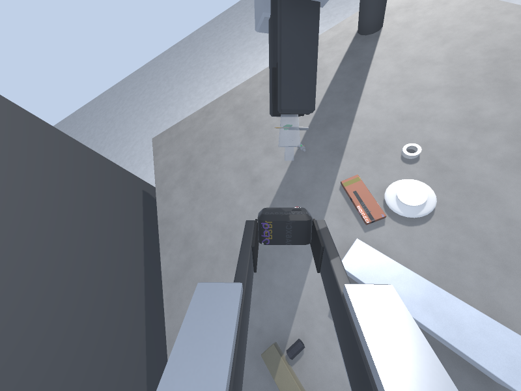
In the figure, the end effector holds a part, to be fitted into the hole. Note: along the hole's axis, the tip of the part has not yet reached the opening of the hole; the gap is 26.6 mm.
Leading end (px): (289, 160)
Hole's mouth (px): (296, 210)
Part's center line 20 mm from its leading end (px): (289, 119)
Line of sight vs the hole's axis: 72 deg
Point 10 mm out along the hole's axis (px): (296, 192)
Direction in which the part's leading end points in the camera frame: [0.02, 0.98, 0.20]
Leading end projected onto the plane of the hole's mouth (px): (288, 209)
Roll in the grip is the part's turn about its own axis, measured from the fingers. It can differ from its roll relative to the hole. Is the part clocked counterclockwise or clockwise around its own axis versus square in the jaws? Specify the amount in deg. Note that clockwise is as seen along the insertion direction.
Can't tell exactly from this view: probably between 22 deg clockwise and 26 deg counterclockwise. I'd look again from closer, or from another side.
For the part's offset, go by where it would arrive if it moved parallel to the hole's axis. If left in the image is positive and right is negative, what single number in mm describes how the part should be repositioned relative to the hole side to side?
-4.2 mm
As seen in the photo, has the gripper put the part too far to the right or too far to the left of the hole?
It has put it too far to the left.
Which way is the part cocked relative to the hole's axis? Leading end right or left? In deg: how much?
0 deg
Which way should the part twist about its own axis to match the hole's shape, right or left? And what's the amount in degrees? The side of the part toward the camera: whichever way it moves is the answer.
Can't tell exactly from this view: probably between 40 deg left and 8 deg right. I'd look again from closer, or from another side.
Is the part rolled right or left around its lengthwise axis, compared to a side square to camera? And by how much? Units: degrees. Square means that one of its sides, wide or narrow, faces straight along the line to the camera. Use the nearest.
Hard to tell from this view: somewhere between 2 deg left and 45 deg right. I'd look again from closer, or from another side.
